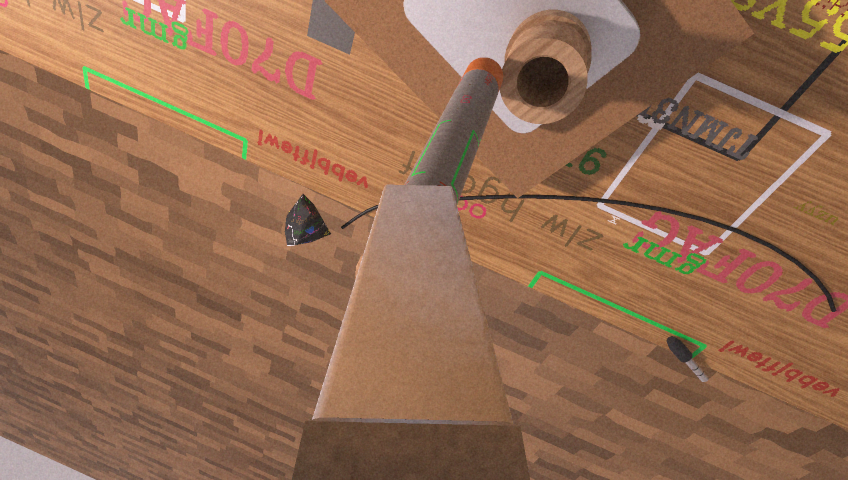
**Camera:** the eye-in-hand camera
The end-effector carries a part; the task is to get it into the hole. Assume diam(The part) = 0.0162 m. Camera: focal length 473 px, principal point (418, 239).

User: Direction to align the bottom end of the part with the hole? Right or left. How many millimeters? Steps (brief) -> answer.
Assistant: Leading end at (484, 75), hole at (542, 83)
Gap along the axis ≈ 3.5 mm
Pushed straight in, it lands at (485, 73)
Its miss has a component of 56.6 px left
Scale that way ≈ 2.35 px/mm
Offset = 56.6 / 2.35 = 24.1 mm
So: 24.1 mm right
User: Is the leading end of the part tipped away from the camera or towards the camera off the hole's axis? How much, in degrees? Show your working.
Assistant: If it were straight, the part would be seen about 19° from end-on
It's seen about 23° from end-on
Its back end leans 23 - 19 = 4° away from the camera, so its leading end points towards the camera
So: 4 degrees towards
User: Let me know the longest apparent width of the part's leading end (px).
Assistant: 33
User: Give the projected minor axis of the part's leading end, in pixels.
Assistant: 33
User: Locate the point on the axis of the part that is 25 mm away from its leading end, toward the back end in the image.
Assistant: (473, 100)
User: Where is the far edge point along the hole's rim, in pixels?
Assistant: (532, 106)
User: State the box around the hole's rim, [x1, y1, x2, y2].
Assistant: [516, 57, 568, 107]
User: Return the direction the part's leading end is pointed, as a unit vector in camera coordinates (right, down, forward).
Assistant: [0.27, -0.63, 0.73]
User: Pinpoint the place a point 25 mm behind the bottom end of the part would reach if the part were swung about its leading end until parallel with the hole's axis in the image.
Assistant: (474, 95)
